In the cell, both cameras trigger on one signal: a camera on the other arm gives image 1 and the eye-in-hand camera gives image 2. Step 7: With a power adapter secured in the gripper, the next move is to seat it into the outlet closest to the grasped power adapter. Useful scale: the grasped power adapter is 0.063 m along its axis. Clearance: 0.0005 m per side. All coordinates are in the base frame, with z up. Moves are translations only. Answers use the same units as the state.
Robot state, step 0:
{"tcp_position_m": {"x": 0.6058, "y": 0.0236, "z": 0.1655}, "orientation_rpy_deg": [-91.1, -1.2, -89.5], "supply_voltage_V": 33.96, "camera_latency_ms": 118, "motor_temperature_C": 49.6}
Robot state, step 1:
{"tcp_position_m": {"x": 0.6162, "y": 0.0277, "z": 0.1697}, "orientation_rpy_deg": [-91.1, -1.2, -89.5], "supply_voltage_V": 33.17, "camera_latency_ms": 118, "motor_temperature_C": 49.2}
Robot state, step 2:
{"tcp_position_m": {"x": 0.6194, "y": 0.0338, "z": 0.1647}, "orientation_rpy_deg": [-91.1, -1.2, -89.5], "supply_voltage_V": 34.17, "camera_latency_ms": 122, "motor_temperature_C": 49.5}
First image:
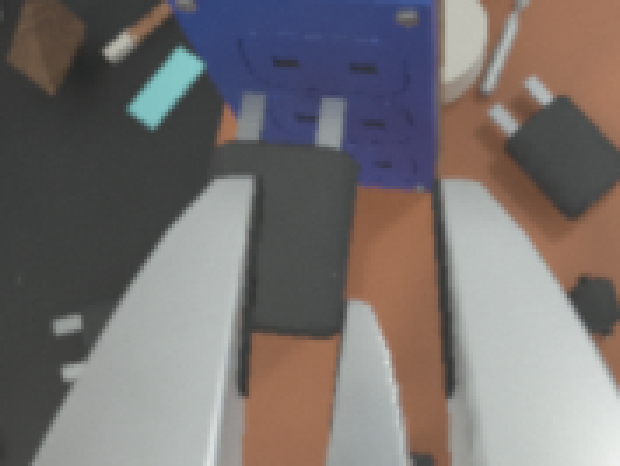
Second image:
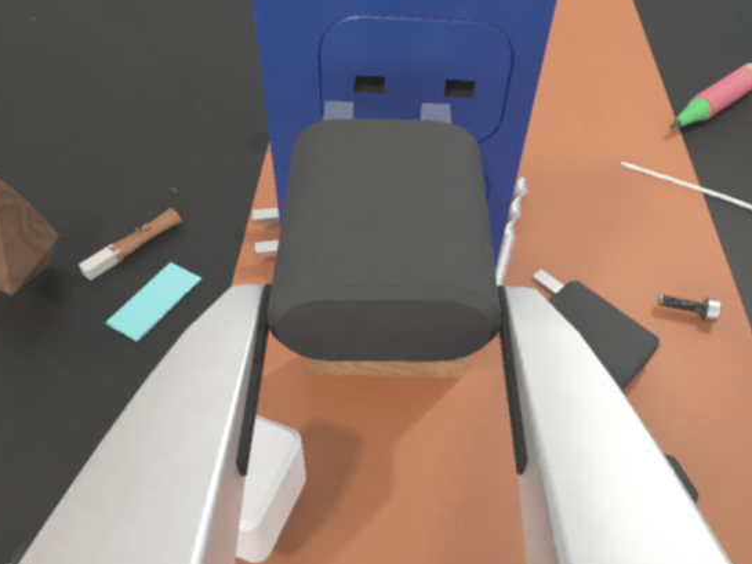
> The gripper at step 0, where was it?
{"x": 0.6058, "y": 0.0236, "z": 0.1655}

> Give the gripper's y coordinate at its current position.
0.0338
